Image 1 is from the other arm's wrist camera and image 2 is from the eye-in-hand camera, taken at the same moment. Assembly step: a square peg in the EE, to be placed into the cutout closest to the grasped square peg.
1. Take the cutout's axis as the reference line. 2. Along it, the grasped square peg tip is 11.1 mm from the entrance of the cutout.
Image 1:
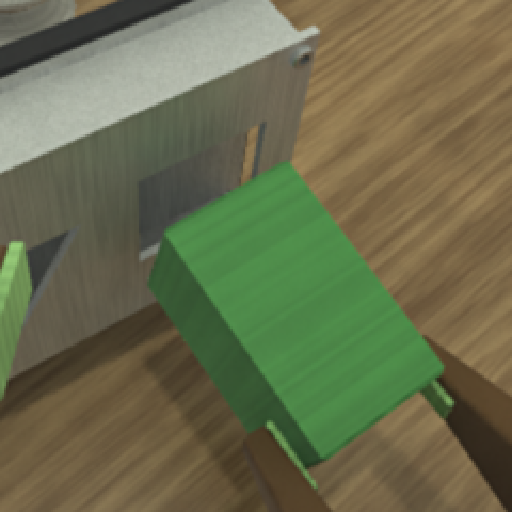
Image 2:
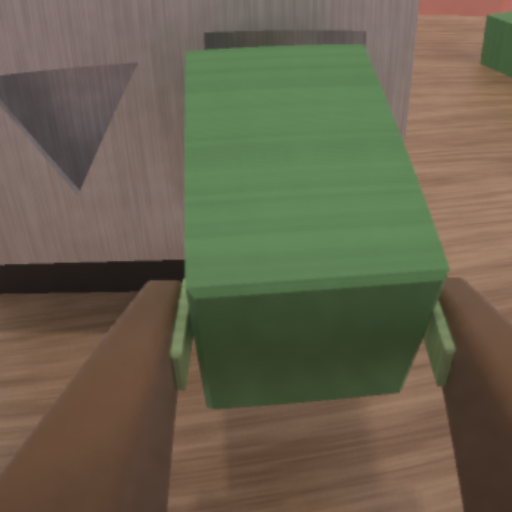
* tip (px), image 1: [212, 222]
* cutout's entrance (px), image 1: [200, 194]
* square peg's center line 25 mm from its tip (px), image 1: [264, 296]
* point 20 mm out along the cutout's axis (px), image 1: [239, 245]
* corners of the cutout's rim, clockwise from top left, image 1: [137, 181], [266, 121], [251, 204], [139, 261]
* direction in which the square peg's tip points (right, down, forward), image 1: [-0.56, -0.79, 0.22]
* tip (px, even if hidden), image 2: [274, 113]
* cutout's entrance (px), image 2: [285, 103]
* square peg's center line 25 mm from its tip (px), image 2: [286, 183]
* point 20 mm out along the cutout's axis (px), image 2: [289, 137]
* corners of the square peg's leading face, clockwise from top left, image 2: [191, 52], [356, 45], [342, 166], [202, 174]
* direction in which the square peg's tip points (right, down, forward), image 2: [-0.08, -0.78, 0.62]
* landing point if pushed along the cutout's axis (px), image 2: [272, 95]
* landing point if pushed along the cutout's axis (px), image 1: [191, 194]
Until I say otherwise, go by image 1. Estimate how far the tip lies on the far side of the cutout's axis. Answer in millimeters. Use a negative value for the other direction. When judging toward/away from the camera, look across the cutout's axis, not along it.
-3.4
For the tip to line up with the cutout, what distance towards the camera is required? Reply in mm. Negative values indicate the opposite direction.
-3.4
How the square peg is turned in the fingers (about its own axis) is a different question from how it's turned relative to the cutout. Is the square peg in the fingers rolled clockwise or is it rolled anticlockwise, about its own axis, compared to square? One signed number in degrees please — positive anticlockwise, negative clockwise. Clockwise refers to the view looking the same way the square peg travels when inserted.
-1
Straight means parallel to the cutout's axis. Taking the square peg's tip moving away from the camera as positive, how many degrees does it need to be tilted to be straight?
13°
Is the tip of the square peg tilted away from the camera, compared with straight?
No
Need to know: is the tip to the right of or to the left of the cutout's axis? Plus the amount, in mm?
left, 2.1 mm
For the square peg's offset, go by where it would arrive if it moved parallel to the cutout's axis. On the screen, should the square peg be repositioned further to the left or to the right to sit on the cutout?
It should be repositioned further to the right.
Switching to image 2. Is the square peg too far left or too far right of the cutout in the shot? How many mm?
Left, 3.0 mm
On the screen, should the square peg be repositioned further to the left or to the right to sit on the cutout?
It should be repositioned further to the right.
